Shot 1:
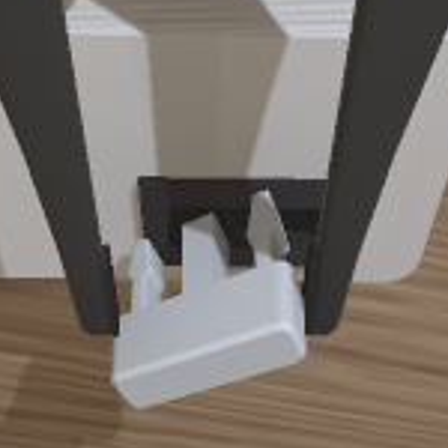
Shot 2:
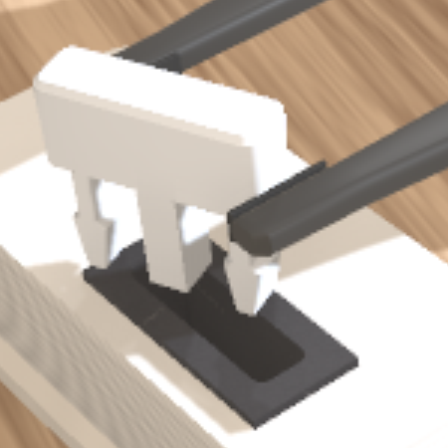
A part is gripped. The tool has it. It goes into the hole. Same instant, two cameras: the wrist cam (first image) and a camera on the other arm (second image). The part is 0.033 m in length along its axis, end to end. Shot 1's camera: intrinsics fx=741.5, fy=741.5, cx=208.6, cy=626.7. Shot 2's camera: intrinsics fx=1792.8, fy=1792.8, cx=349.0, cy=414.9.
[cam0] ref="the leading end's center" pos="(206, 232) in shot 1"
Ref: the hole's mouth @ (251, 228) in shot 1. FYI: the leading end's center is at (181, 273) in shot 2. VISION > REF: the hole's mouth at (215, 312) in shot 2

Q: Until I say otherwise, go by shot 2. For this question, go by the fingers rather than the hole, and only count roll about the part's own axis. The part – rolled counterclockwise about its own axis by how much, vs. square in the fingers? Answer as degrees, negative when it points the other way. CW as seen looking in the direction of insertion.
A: 24.4
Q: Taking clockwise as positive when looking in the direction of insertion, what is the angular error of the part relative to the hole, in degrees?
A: -24.4°
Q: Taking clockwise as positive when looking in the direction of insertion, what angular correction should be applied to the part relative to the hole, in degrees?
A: 24.4°
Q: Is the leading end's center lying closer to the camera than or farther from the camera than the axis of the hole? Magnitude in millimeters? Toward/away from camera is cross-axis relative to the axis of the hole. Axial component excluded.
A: 8 mm farther
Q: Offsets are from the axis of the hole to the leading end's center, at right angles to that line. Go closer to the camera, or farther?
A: Closer.
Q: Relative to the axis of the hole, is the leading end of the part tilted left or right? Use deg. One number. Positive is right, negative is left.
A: -0.4
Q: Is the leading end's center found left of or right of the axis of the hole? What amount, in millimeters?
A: 4 mm left
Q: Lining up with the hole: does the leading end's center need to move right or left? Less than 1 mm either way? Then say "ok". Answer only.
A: right
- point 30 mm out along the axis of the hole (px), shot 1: (251, 351)
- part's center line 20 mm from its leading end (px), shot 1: (205, 313)
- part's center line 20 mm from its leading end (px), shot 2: (166, 167)
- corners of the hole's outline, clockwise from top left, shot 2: (126, 271), (175, 245), (310, 355), (260, 386)
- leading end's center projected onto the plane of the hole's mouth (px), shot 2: (183, 282)
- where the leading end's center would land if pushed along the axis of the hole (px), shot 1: (206, 226)
